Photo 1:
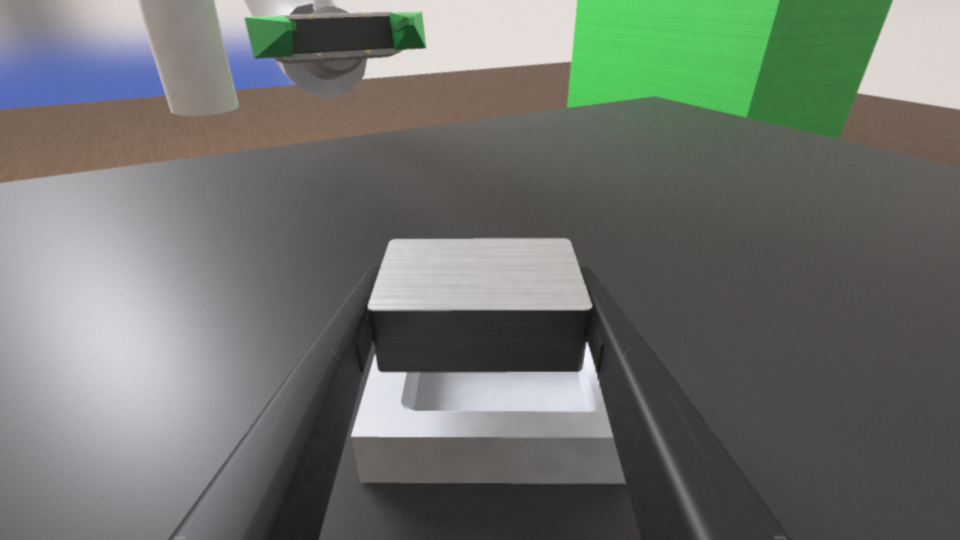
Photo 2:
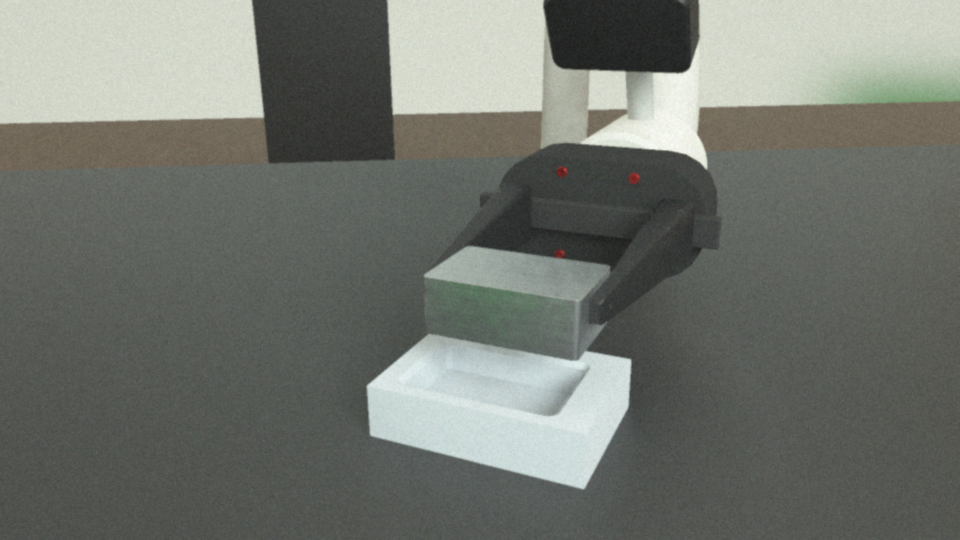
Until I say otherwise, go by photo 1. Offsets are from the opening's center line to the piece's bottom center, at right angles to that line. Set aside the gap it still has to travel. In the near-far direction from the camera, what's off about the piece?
It's too near the camera.
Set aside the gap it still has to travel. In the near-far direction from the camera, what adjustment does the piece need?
Move it farther from the camera.
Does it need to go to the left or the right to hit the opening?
right
